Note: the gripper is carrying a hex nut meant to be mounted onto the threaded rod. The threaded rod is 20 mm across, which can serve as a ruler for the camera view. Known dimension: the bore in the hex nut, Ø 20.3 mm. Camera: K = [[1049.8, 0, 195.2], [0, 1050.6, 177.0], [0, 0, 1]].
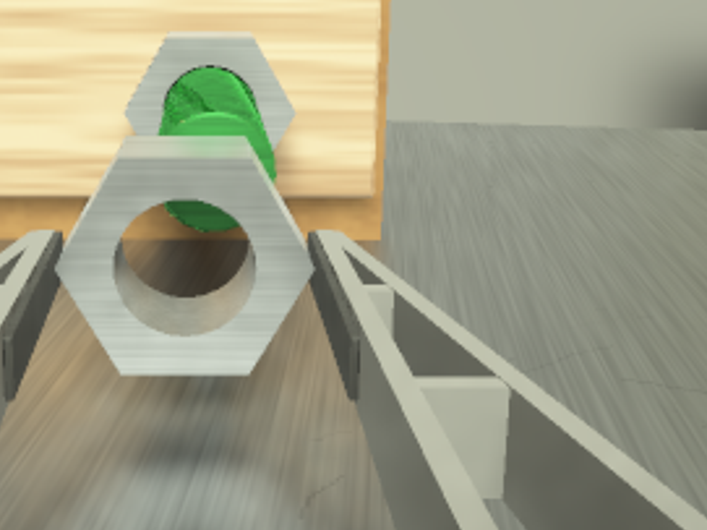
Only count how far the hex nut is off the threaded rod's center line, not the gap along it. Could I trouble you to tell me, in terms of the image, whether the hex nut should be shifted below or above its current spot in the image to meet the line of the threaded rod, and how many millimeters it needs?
Above, 10 mm
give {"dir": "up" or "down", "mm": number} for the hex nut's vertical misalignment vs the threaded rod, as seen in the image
{"dir": "down", "mm": 10}
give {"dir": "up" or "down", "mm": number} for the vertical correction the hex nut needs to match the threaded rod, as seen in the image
{"dir": "up", "mm": 10}
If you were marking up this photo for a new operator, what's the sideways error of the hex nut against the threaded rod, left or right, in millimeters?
Left, 5 mm
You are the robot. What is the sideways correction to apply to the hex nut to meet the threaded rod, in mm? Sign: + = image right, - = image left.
+5 mm
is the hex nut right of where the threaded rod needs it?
no
